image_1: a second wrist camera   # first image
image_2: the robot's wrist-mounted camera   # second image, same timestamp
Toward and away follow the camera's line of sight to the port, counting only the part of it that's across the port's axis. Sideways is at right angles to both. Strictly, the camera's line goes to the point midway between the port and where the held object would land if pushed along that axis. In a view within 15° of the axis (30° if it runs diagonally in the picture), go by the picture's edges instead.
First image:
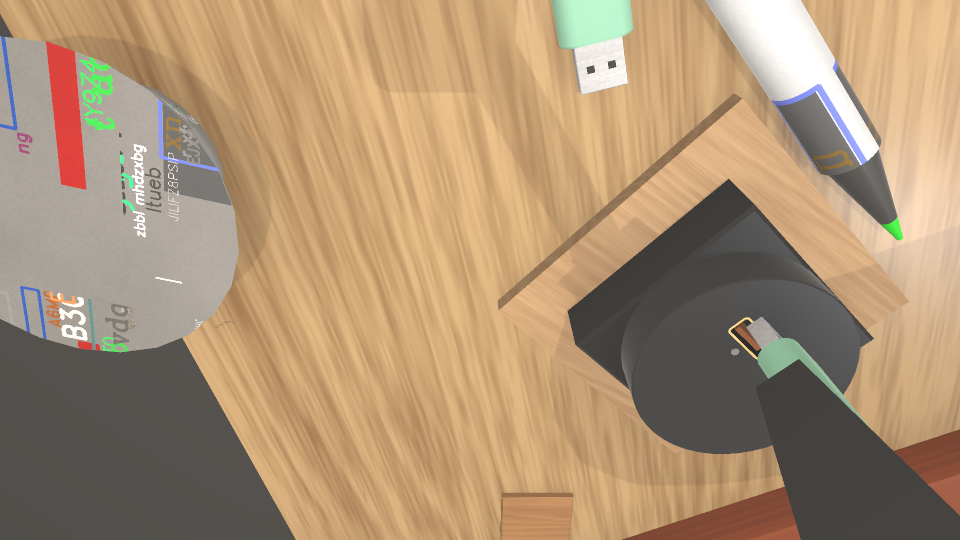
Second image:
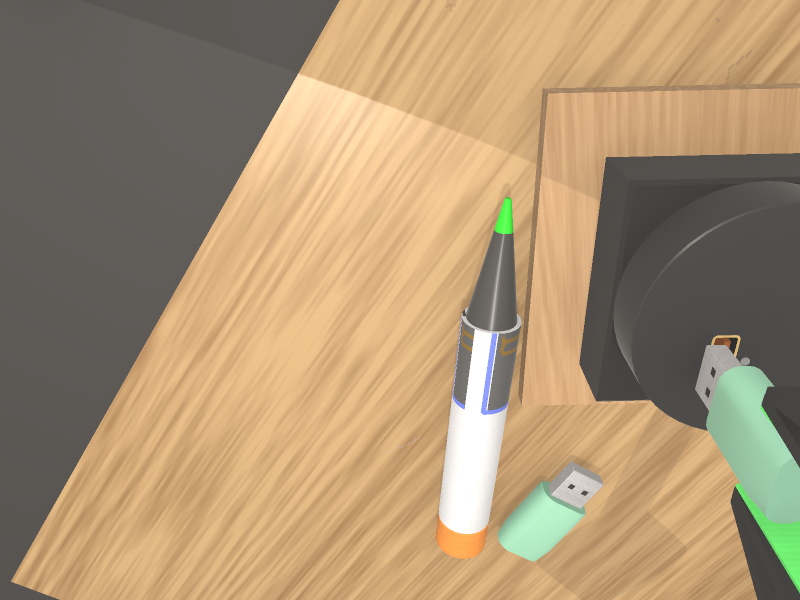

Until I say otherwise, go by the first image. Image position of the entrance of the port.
(752, 338)

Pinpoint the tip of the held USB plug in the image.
(767, 335)

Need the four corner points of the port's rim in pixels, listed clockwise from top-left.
(729, 330), (746, 318), (775, 346), (758, 358)

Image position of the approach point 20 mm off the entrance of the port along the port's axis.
(787, 391)

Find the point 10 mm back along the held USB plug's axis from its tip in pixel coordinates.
(785, 359)

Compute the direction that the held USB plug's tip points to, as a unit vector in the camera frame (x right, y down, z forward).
[0.00, -0.48, 0.88]

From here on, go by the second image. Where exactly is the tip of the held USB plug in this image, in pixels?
(710, 367)

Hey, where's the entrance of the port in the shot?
(720, 361)

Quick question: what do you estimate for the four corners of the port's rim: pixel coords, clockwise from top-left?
(715, 337), (738, 337), (726, 384), (704, 384)

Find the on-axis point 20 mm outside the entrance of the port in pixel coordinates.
(764, 417)

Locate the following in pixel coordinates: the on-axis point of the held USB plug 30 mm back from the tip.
(776, 460)

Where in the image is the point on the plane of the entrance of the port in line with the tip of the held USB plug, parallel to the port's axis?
(706, 362)

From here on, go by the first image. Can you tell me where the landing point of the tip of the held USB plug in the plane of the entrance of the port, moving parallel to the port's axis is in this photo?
(763, 330)

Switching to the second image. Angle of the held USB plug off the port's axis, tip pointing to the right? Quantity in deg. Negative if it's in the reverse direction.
1

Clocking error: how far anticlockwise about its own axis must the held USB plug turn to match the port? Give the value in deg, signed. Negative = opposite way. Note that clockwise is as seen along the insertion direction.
1
